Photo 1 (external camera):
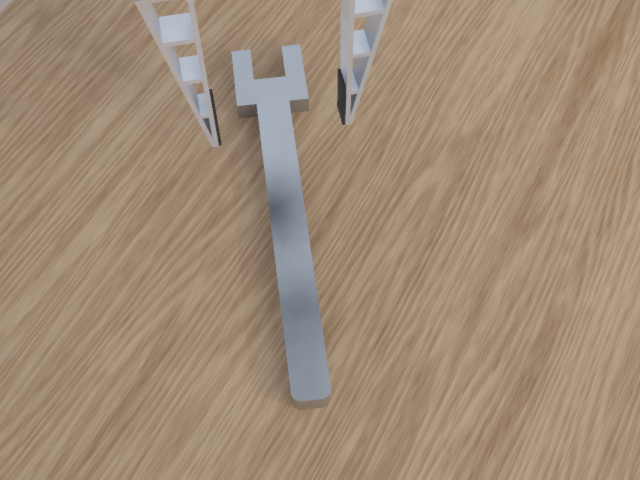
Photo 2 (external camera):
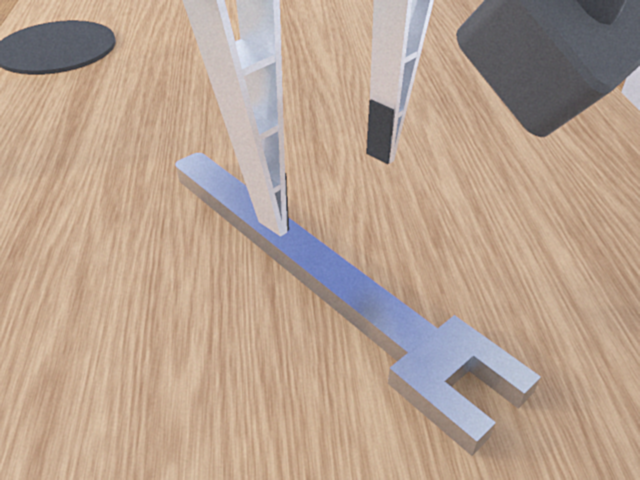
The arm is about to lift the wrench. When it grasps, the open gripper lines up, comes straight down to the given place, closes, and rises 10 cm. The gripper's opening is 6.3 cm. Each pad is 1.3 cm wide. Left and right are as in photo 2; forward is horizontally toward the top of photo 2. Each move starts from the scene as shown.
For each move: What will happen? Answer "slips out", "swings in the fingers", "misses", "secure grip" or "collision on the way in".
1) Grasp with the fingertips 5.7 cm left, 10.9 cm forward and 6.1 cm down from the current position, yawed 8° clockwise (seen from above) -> collision on the way in
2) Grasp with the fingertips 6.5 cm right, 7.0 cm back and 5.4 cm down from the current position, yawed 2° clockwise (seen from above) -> swings in the fingers
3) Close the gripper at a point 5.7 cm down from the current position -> secure grip
